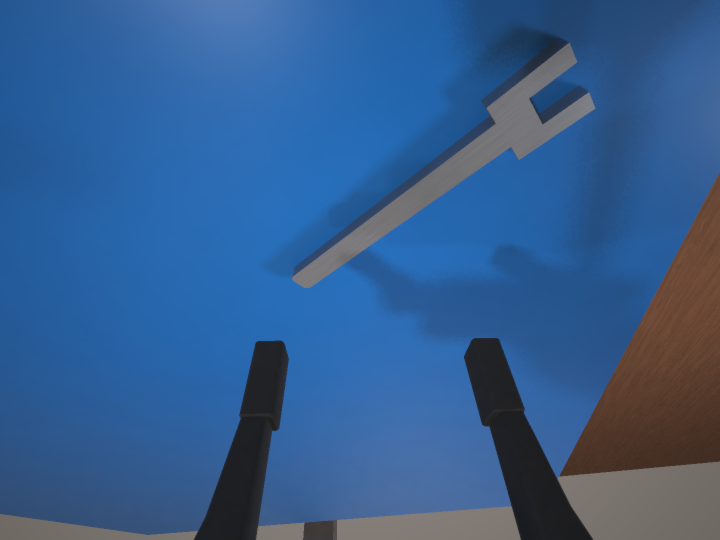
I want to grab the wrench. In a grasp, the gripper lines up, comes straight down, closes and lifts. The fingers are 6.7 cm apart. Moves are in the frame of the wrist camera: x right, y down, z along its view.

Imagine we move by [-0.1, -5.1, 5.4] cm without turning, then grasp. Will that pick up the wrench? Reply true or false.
true

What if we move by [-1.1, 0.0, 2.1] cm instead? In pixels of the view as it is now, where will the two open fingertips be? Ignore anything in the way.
[271, 338] and [425, 336]

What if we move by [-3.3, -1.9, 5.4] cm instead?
[247, 290] and [372, 289]

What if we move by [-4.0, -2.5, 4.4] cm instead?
[225, 279] and [359, 278]

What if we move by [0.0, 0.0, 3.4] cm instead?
[302, 332] and [443, 330]
